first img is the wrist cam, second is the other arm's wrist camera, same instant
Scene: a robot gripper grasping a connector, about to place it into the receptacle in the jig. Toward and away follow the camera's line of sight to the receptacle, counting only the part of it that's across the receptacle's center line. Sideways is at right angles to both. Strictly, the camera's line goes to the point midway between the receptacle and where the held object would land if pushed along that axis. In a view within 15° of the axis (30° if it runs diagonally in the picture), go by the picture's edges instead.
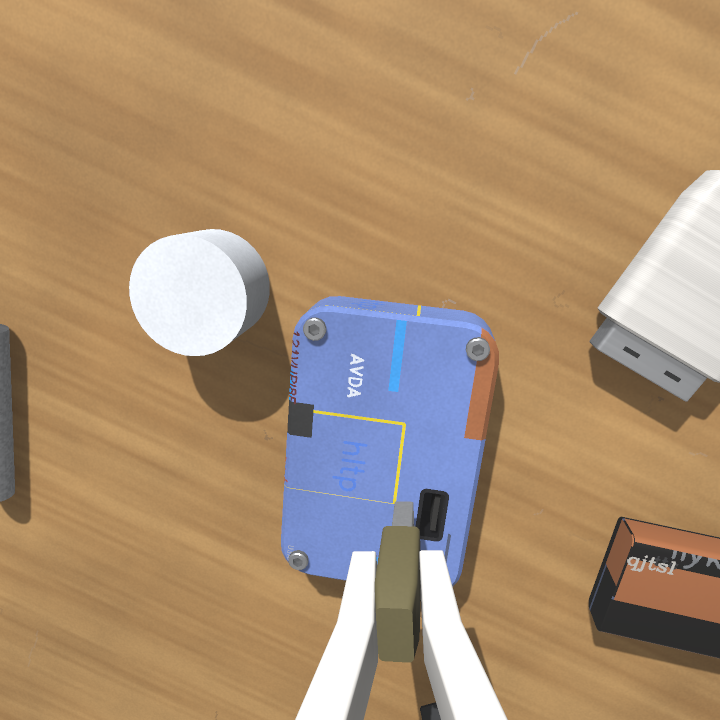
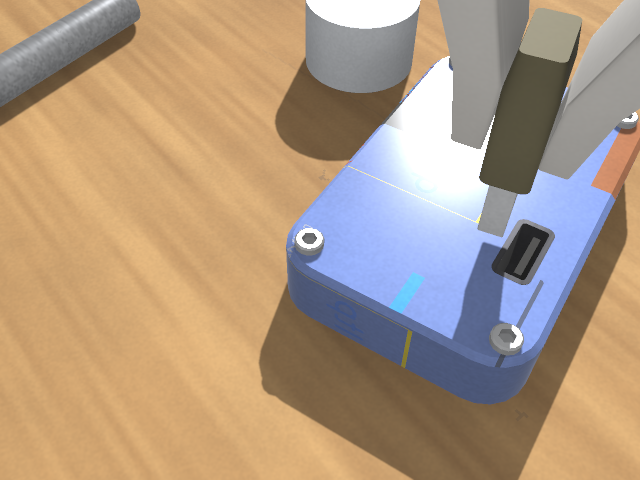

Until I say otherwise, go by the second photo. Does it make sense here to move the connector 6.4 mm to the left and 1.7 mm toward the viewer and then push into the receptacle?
No. That move goes the wrong way. Twist the connector 8.8 degrees clockwise, as seen from its rear end. Move the connector 6.4 mm to the right and 1.7 mm toward the viewer. Then guide it straight in.
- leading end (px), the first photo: (404, 522)
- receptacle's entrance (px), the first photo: (431, 515)
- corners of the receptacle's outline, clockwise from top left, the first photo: (424, 491), (445, 495), (438, 538), (418, 535)
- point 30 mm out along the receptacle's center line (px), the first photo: (430, 598)
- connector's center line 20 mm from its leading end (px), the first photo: (400, 577)
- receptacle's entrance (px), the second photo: (523, 250)
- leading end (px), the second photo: (498, 210)
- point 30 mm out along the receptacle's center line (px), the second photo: (571, 121)
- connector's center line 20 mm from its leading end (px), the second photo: (524, 123)
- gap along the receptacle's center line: 6.1 mm
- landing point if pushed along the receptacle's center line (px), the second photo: (491, 233)
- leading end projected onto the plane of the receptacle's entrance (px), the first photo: (406, 509)
